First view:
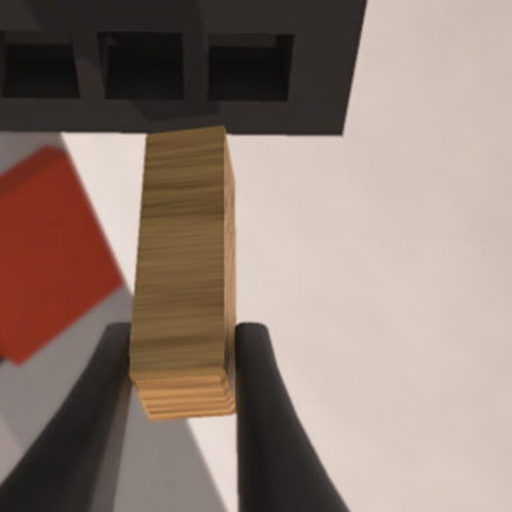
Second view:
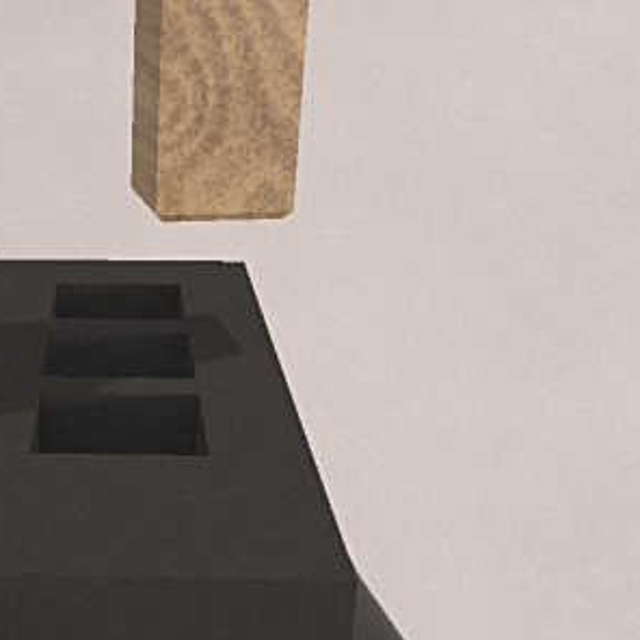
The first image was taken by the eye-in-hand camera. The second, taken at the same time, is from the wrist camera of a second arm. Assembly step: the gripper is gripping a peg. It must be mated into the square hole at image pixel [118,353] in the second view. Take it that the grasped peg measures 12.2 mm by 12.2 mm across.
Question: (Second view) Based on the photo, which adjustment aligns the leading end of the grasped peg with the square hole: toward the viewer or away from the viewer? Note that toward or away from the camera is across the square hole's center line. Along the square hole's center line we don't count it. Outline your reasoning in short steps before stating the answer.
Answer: The second view: tip at (208, 207), square hole at (118, 353)
The first view: tip at (192, 155), square hole at (142, 67)
Let g be the gap along the axis, d the offset away from the second view's camera, and s the offset to the right in the second view
s ≈ 7.7 mm
In the second view it looks 13.2 mm out along the axis: 0.95 g + 0.31 d - 0.01 s = 13.2
In the first view it looks 9.1 mm across the axis (right is positive): 1.0 d + 0.09 s = 9.1
Solving: g = 11.2 mm, d = 8.4 mm
So: toward
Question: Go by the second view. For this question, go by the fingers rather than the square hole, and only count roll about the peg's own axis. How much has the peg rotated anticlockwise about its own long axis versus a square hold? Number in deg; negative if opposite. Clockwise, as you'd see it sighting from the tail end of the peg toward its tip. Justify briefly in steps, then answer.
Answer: Across its tip, its midline runs from (151, 209) to (265, 206)
Square in the fingers, that would run from (150, 207) to (267, 208)
So it's rolled about 8° anticlockwise
So: 8
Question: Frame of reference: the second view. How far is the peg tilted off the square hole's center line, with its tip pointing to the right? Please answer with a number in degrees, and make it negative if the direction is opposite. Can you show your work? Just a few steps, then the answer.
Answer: Tip at (208, 207)
10 mm back along its center line: (214, 92)
If it were straight, that would be at (214, 92)
The difference has a component of 0.0 px to the right
At about 11.45 px/mm, that's 0.0 / 11.45 = 0.0 mm
Its tail end leans asin(0.0 / 10) = 0° that way
So: 0
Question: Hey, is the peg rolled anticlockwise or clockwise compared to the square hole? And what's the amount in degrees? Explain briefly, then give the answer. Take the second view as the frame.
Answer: Across its tip, its midline runs from (151, 209) to (265, 206)
Matched to the square hole, that would run from (150, 207) to (267, 208)
So it's rolled about 9° anticlockwise
So: 9° anticlockwise
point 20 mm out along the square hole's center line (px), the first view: (134, 157)
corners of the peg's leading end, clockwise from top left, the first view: (152, 134), (220, 126), (229, 175), (165, 182)
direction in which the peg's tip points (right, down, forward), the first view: [0.01, -0.83, 0.56]
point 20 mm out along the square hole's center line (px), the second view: (122, 121)
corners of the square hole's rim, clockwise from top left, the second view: (48, 330), (188, 332), (196, 378), (41, 376)
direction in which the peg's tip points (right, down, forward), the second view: [0.00, 0.91, 0.42]
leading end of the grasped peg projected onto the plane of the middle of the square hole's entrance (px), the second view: (203, 327)
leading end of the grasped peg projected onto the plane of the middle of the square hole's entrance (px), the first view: (193, 107)
